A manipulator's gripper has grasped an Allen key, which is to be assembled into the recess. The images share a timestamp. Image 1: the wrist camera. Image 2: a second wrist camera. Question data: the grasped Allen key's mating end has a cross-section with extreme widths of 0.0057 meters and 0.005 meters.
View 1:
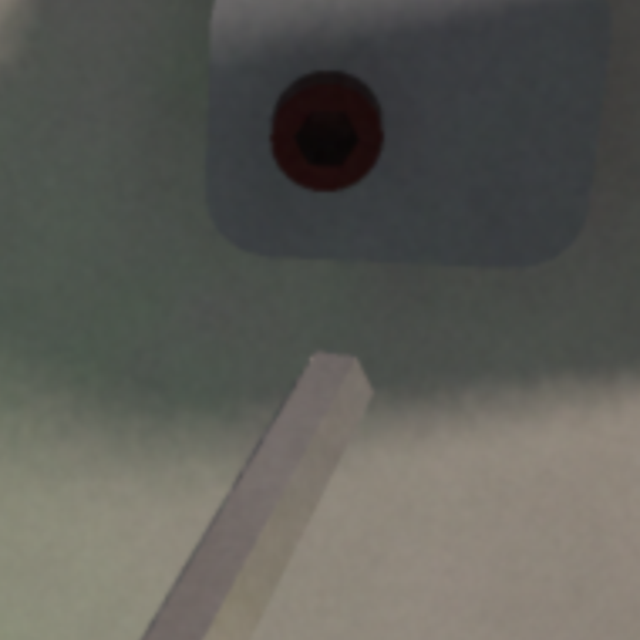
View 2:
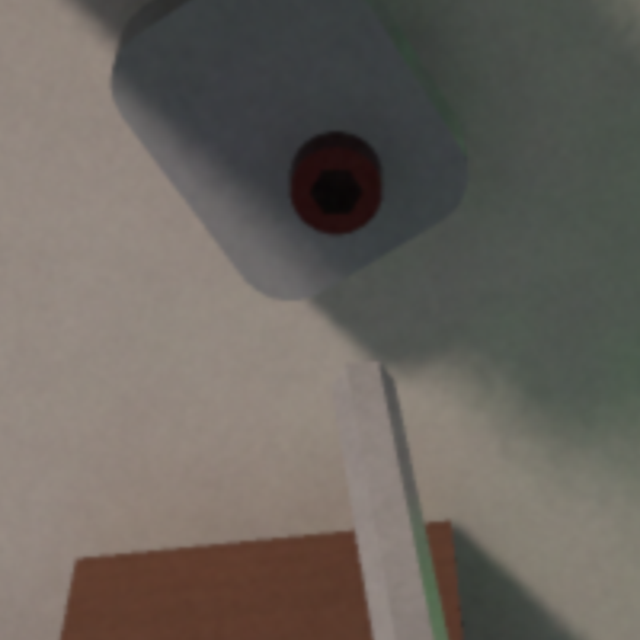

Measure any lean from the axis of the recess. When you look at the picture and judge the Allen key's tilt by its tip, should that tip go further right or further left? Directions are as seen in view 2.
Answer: The tip should go further right.
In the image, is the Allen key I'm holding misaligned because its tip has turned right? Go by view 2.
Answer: No
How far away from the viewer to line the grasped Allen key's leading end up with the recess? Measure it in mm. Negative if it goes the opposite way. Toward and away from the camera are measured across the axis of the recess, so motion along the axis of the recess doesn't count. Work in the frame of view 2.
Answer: 2.8
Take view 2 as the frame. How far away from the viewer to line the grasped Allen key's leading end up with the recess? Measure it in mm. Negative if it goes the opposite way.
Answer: 2.8
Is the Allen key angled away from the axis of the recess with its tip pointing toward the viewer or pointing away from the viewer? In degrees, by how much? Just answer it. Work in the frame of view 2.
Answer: Toward, 10 degrees
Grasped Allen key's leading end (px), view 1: (335, 384)
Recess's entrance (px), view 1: (326, 138)
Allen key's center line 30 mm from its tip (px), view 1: (227, 579)
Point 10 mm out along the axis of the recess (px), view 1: (325, 172)
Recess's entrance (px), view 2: (336, 192)
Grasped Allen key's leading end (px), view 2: (362, 381)
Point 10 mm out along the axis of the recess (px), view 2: (336, 230)
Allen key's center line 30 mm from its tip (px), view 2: (408, 623)
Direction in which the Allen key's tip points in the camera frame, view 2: [-0.13, -0.71, 0.69]
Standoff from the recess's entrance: 48.2 mm
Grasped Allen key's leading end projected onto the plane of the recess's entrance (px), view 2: (356, 167)
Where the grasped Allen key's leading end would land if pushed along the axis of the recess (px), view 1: (337, 174)
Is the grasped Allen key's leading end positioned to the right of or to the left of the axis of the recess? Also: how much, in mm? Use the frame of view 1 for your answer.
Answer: Right, 1.1 mm
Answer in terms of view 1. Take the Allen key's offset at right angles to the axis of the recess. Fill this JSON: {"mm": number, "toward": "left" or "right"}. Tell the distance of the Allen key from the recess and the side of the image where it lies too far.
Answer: {"mm": 1.1, "toward": "right"}
